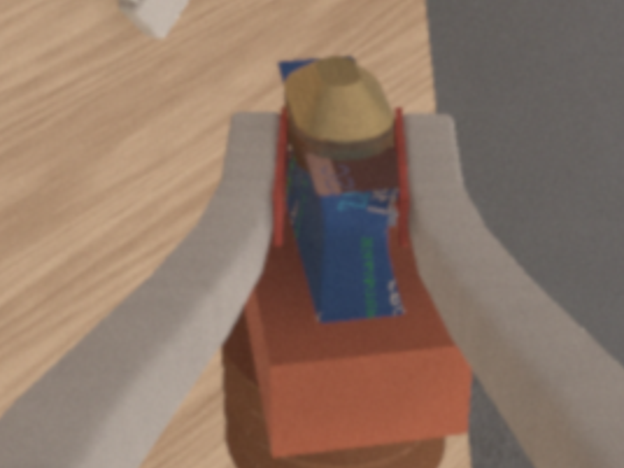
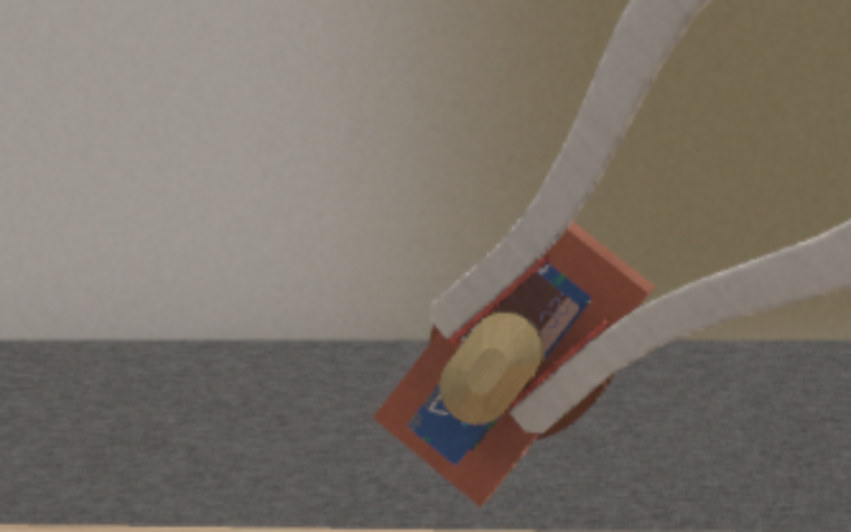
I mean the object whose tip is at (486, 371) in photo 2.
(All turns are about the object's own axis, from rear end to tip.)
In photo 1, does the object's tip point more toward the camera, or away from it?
Toward

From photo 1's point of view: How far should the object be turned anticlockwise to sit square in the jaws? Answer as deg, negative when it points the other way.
-10.7

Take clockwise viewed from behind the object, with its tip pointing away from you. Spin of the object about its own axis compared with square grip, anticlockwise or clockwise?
Clockwise

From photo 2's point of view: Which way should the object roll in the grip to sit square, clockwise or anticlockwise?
Clockwise
